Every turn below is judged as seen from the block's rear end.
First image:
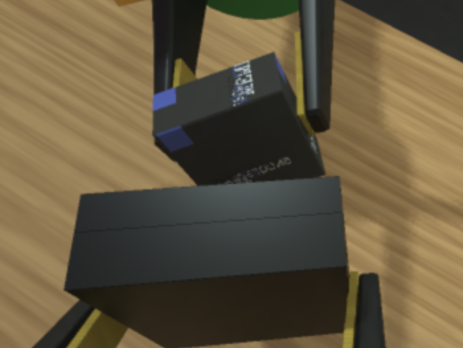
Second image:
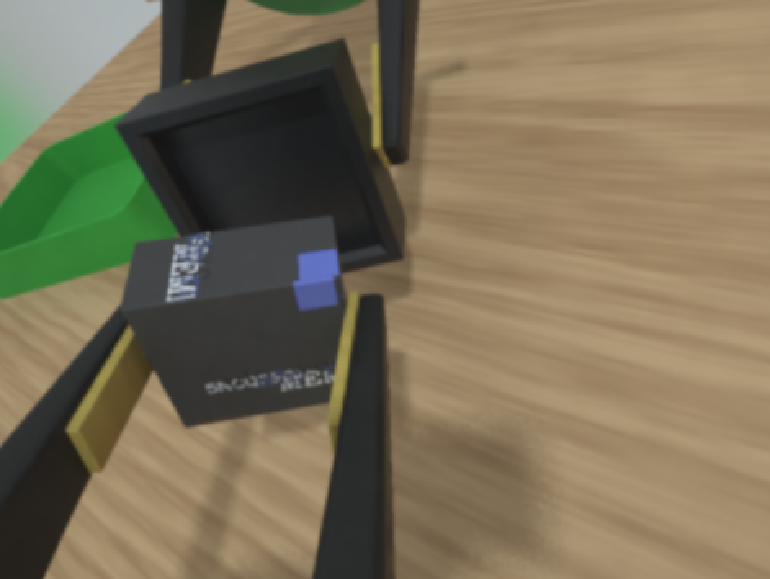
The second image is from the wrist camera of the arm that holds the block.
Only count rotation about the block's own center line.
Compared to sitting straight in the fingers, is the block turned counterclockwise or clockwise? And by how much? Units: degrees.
clockwise, 0.8°
